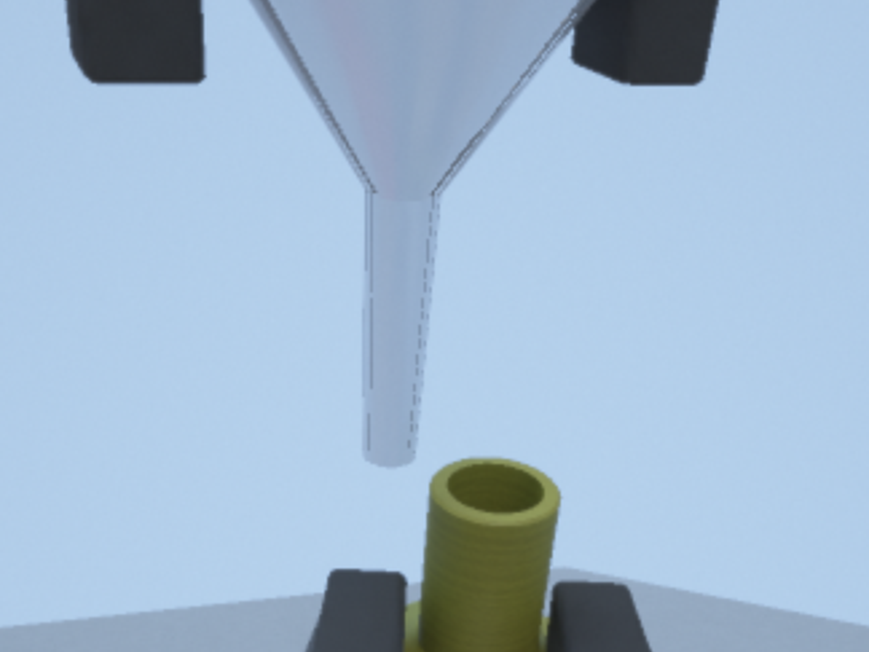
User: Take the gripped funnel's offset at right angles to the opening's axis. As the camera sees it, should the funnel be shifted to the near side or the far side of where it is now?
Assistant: the near side

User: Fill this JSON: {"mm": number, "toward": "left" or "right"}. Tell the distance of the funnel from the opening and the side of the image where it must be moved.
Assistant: {"mm": 13, "toward": "right"}
